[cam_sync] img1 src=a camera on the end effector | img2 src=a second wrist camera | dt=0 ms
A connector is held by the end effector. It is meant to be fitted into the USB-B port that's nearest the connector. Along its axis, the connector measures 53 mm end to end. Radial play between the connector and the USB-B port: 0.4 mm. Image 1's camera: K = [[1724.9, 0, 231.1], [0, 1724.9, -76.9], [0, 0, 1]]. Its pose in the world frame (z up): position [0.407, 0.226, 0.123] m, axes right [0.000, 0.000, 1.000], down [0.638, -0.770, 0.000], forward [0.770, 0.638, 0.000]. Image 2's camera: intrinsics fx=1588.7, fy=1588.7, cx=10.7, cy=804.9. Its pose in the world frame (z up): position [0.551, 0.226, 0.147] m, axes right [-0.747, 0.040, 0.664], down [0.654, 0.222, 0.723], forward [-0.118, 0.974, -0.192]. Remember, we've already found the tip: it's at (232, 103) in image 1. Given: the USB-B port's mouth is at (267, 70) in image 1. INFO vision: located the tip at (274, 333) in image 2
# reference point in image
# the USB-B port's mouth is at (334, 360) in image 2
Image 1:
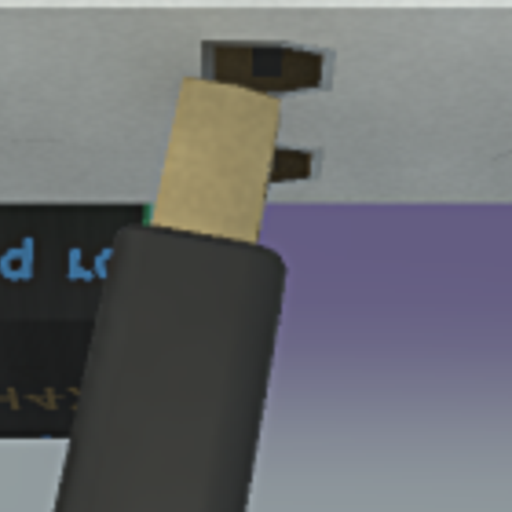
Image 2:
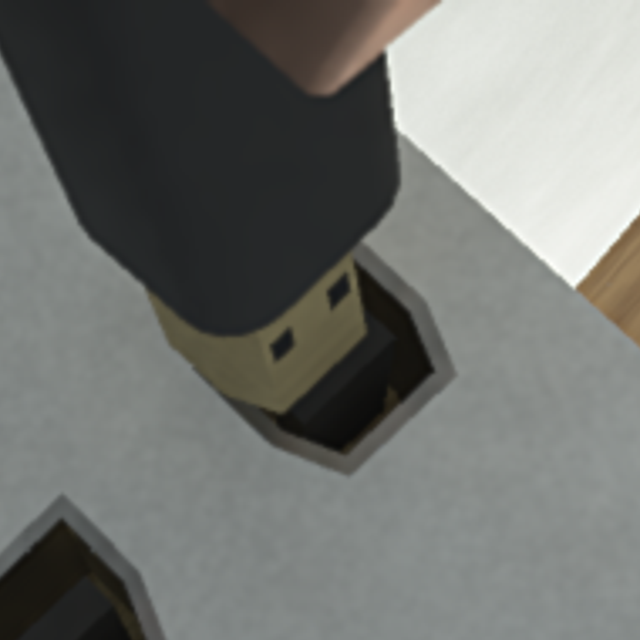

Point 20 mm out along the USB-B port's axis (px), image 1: (270, 335)
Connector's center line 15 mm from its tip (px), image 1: (194, 296)
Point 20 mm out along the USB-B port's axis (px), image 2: (343, 171)
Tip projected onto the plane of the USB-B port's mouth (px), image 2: (275, 348)
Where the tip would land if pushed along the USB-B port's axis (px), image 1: (232, 78)
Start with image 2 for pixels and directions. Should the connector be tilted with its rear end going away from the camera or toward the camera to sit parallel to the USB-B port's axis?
Toward
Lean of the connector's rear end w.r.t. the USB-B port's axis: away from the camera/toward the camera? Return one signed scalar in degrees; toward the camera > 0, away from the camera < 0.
-7
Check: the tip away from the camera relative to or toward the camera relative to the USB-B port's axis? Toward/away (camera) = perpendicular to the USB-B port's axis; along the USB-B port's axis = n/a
Away
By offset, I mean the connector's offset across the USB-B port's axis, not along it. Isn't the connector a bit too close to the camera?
No
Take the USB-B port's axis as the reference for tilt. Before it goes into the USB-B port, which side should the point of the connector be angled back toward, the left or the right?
It should be angled back toward the left.
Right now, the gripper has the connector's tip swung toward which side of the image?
Right
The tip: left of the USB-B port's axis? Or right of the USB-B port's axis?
Left
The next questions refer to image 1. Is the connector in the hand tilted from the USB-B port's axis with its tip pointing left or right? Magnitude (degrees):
10 degrees right
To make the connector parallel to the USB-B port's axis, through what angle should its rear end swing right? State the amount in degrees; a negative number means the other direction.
10
